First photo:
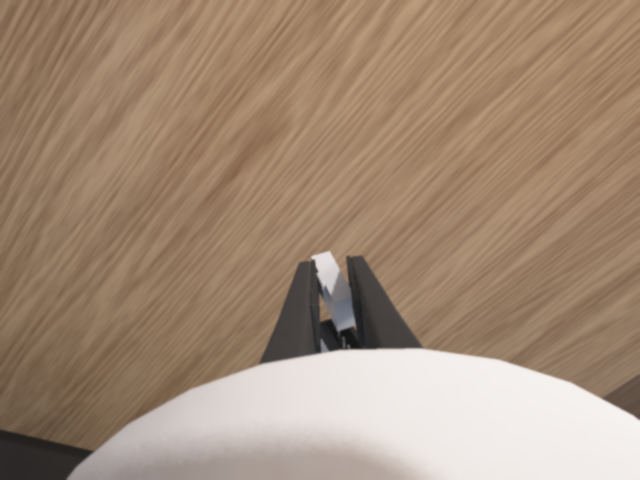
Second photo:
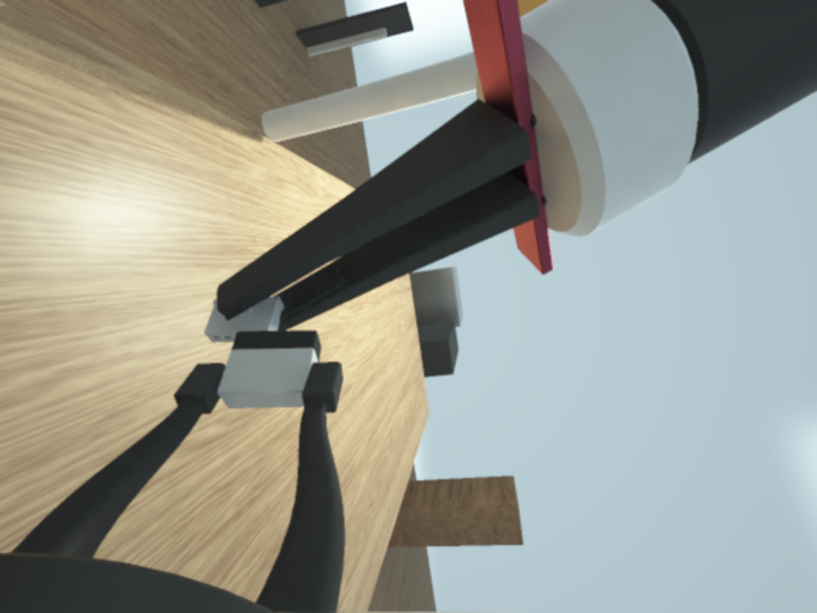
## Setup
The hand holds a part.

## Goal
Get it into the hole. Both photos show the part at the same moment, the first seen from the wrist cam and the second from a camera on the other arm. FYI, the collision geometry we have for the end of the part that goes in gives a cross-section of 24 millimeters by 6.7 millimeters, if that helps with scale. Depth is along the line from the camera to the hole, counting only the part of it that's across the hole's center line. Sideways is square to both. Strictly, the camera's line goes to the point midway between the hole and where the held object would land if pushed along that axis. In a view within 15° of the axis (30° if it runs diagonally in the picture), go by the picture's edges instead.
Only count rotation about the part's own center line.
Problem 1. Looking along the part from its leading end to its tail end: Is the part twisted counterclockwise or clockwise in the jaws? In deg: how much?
Clockwise, 15.5 deg

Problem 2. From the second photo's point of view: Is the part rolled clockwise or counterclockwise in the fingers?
Clockwise

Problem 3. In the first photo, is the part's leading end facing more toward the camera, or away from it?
Away

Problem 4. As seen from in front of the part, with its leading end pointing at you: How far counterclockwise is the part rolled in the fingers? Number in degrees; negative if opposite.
-15.5
